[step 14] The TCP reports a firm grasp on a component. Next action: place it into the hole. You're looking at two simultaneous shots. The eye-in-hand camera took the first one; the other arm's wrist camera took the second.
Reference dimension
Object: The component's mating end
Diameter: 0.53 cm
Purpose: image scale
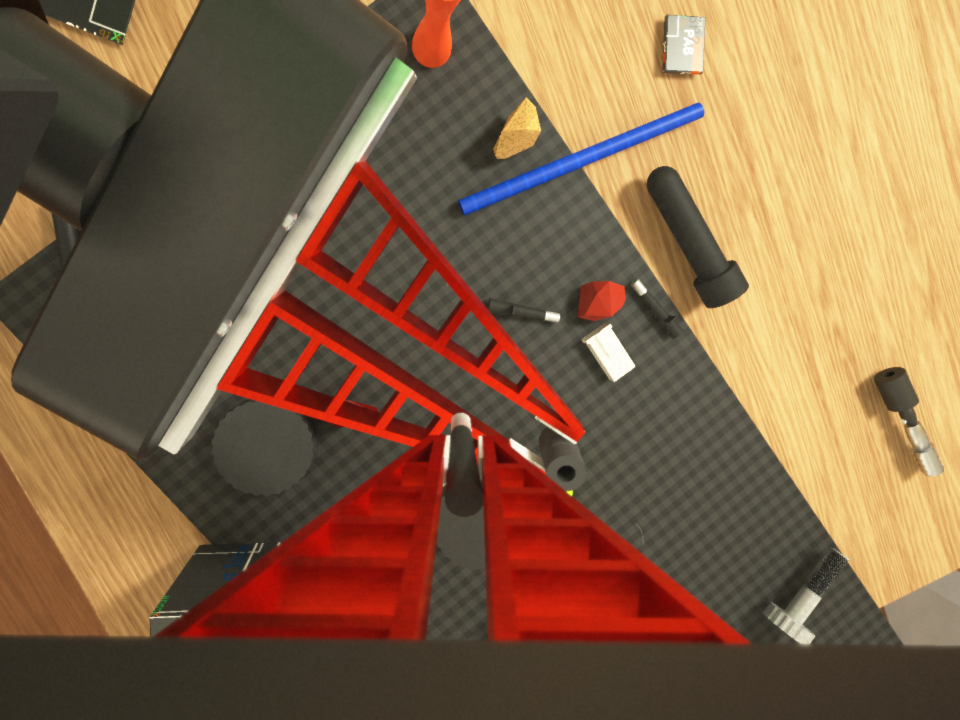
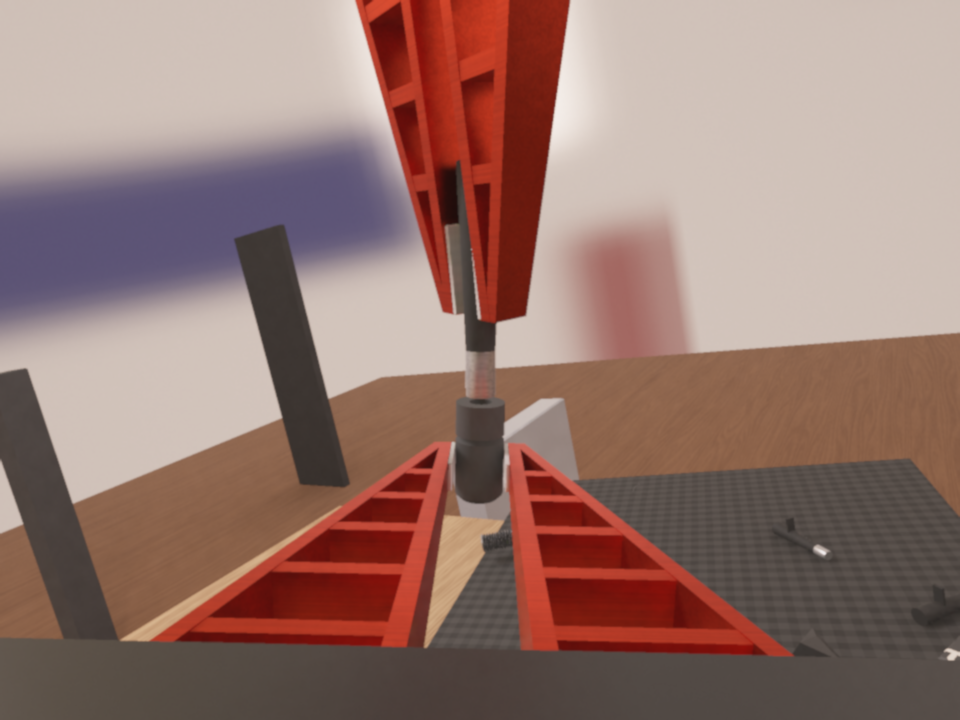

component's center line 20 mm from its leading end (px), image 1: (462, 455)
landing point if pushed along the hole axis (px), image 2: (479, 453)
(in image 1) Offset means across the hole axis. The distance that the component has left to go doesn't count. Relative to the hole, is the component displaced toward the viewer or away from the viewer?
Toward the viewer
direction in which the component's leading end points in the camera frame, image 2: [0.00, 0.99, 0.15]
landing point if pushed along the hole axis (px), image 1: (461, 406)
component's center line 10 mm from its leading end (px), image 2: (480, 339)
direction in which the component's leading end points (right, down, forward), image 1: [-0.05, -0.31, 0.95]
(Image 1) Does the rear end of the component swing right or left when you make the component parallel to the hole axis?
left
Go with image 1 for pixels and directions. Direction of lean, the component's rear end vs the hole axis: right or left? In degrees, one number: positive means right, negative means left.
2
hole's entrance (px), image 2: (480, 401)
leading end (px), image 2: (480, 395)
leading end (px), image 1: (460, 421)
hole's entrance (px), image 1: (566, 473)
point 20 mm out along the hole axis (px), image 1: (576, 510)
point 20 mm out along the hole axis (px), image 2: (482, 318)
